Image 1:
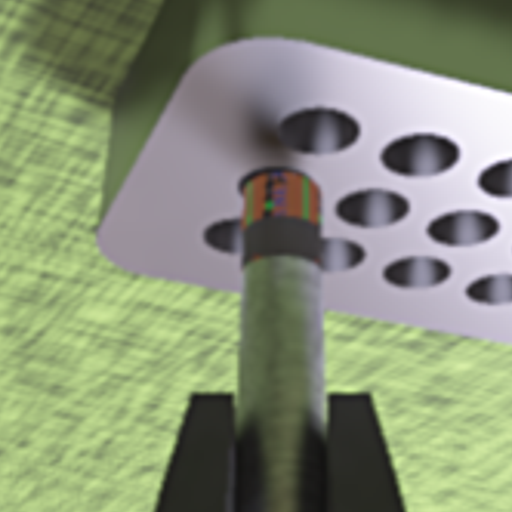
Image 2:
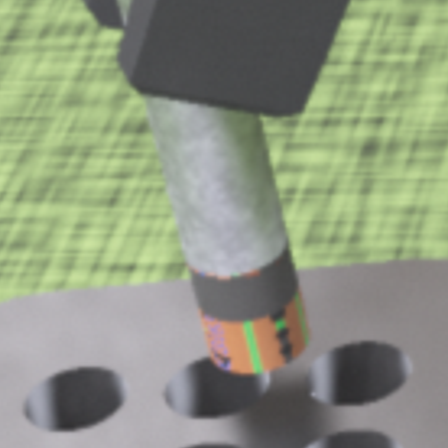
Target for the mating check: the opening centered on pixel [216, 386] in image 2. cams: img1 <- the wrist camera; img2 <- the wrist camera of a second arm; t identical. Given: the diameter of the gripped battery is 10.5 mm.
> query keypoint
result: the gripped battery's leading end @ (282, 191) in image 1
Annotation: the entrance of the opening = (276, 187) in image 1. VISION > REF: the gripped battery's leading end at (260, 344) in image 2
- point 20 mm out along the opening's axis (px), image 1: (275, 321)
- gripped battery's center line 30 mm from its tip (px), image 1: (281, 412)
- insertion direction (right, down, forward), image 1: [0.00, -0.77, 0.64]
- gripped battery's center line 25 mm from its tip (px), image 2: (210, 137)
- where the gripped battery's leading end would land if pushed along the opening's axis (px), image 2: (268, 374)
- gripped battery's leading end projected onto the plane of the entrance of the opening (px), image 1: (282, 166)
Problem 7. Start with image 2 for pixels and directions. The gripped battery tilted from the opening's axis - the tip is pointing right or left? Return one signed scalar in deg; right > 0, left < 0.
0
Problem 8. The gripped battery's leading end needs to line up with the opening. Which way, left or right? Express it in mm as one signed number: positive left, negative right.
5
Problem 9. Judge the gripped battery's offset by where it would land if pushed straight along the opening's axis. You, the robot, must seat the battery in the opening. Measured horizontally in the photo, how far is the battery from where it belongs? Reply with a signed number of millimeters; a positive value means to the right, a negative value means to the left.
+5 mm
